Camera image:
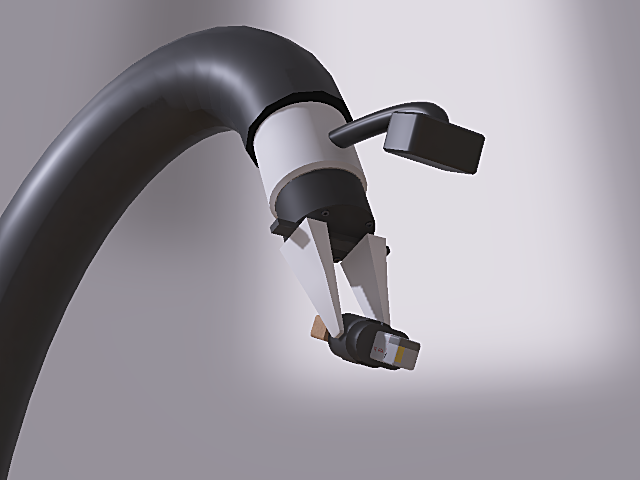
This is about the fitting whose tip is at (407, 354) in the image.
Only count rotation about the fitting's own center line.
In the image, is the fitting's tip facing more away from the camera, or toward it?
Toward
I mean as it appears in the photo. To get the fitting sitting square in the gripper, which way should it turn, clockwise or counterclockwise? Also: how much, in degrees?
5.1° counterclockwise
